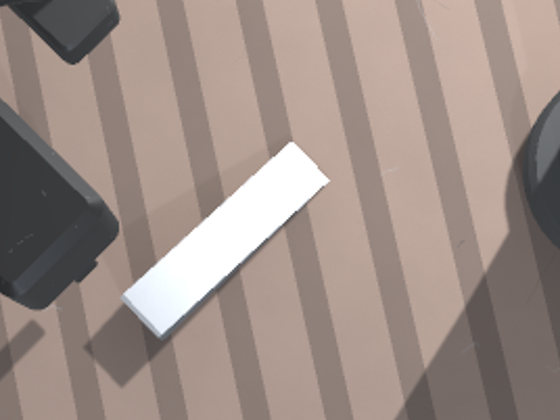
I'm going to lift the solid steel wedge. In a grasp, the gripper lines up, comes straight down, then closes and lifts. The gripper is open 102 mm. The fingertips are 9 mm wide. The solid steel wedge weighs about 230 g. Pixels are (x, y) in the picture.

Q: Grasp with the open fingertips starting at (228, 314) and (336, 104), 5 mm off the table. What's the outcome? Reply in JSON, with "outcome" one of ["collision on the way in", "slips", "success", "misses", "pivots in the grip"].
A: {"outcome": "slips"}
